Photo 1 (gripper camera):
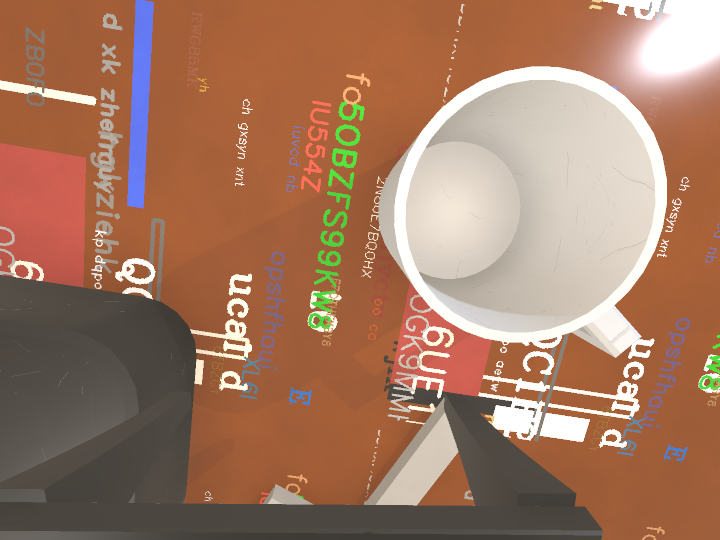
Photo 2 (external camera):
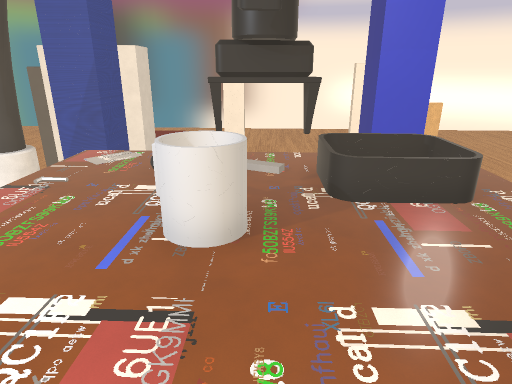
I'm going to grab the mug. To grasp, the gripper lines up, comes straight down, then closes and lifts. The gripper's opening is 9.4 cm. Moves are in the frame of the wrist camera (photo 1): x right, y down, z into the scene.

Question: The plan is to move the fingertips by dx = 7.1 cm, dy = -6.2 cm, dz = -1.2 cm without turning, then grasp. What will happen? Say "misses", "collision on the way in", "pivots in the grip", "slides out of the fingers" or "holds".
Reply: holds

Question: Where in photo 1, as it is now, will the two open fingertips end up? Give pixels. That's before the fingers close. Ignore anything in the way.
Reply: (385, 227) and (665, 230)
